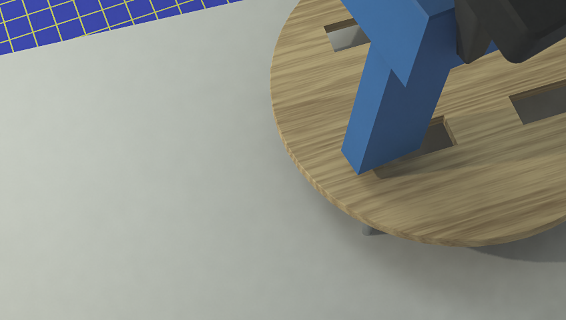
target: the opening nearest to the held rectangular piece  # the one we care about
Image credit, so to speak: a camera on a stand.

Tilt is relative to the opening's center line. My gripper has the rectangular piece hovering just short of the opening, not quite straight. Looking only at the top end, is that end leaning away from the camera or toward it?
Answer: Away from the camera.
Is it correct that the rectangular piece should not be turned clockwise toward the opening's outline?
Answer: No
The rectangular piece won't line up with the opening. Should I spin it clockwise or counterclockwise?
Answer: Spin it 12° clockwise.
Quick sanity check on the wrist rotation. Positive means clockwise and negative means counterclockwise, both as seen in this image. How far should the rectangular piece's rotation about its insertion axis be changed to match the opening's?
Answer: 12°
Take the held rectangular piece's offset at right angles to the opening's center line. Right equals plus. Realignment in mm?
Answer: 16 mm
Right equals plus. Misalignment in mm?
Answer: -16 mm
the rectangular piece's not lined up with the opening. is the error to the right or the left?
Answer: to the left
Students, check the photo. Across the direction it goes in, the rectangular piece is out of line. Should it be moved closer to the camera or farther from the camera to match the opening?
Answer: Farther
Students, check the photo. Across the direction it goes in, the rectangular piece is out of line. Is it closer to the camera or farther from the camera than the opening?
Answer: Closer
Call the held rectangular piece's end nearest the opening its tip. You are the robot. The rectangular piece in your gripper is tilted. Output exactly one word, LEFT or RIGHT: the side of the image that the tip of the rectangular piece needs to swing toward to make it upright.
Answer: RIGHT
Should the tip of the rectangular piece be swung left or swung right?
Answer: It should be swung right.
